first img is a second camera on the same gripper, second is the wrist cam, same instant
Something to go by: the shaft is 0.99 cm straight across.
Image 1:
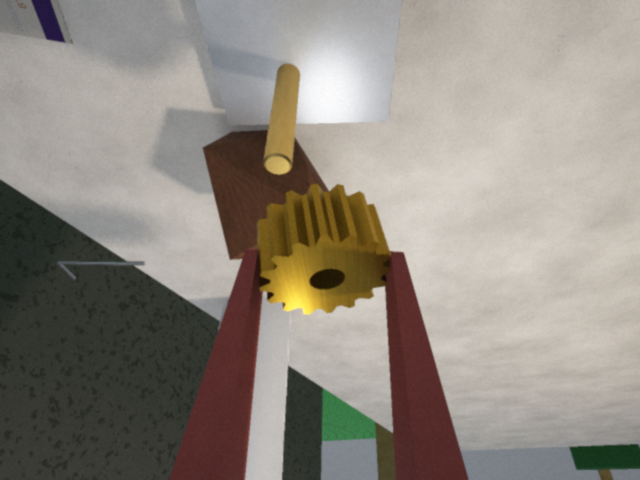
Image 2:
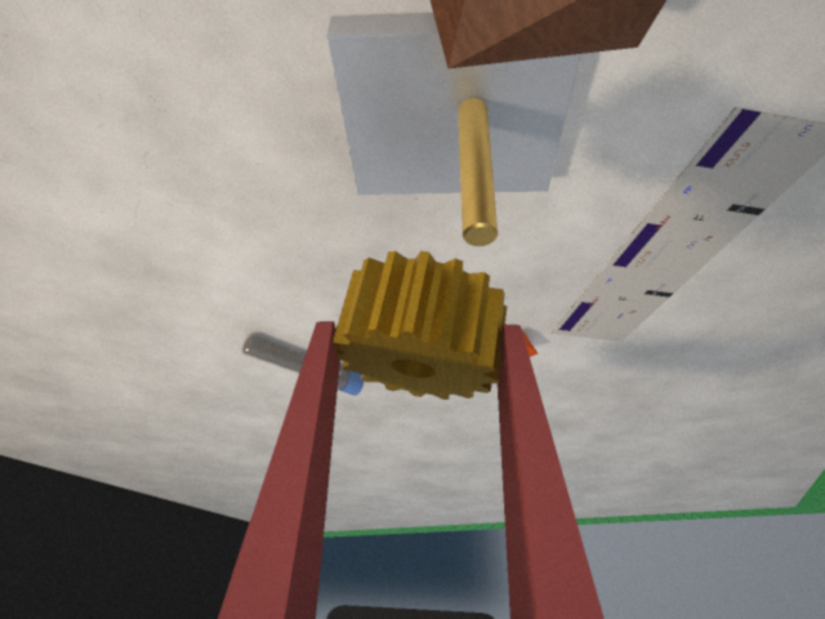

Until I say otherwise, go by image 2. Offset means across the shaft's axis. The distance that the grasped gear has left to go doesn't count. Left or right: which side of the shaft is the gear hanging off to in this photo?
left
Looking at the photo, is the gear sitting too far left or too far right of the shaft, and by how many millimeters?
Too far left, 14.1 mm
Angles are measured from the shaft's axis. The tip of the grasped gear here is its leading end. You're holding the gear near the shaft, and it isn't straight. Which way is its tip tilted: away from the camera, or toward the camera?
toward
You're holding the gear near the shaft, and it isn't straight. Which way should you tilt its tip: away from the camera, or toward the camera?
away
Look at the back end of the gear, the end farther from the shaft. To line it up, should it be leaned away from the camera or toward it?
Toward it
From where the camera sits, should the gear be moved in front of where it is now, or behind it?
behind
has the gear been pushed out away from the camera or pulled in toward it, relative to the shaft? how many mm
pulled in toward the camera, 6.1 mm
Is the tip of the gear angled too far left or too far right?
Too far right
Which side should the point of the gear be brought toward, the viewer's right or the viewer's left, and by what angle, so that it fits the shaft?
The viewer's left, 10°
